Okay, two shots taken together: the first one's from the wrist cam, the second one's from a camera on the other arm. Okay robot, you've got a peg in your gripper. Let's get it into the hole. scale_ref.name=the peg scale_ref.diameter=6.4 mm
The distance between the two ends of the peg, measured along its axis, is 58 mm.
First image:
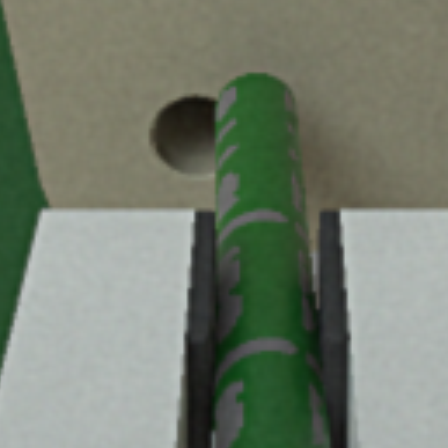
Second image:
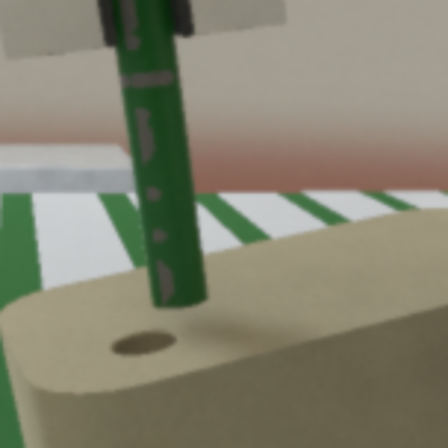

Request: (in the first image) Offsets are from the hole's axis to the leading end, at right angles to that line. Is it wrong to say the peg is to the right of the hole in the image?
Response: No
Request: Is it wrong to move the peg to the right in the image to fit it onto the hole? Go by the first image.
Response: Yes
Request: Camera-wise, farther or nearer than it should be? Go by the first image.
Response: Nearer
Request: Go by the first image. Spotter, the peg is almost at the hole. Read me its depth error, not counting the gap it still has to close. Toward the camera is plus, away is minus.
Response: +3.9 mm
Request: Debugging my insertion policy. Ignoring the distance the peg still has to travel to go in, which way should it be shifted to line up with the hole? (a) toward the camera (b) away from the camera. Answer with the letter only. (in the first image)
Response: b
